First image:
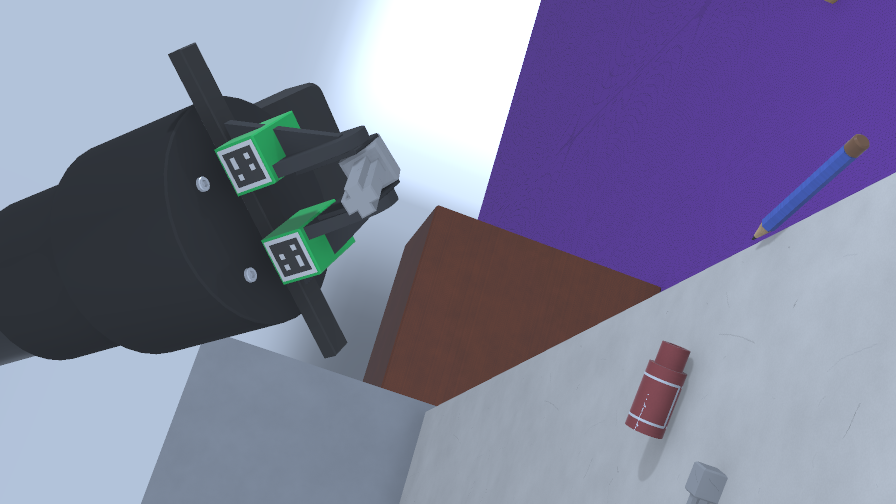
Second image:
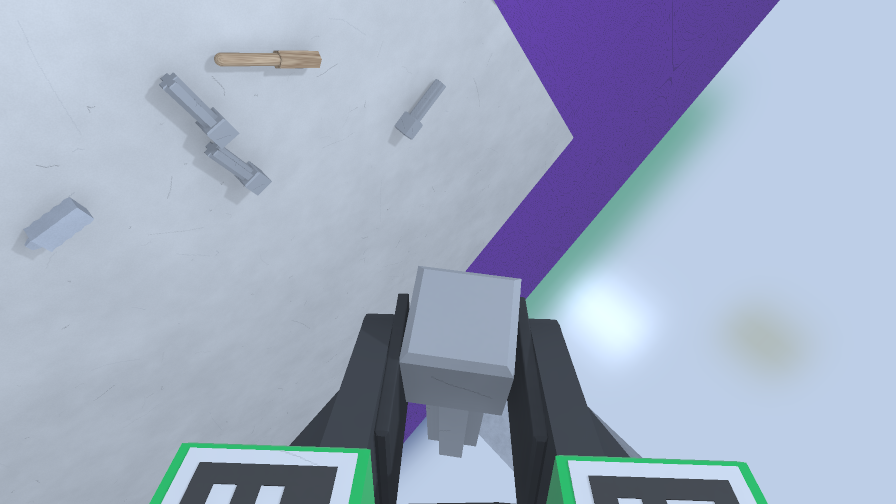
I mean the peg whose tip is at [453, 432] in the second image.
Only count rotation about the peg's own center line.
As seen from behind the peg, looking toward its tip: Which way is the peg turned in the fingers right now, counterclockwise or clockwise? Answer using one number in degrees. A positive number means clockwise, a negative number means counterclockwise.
6
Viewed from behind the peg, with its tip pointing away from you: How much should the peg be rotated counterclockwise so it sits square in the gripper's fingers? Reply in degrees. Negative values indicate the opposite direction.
6
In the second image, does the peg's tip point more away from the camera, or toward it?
away
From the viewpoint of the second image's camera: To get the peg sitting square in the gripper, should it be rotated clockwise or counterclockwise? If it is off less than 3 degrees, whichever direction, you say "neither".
counterclockwise
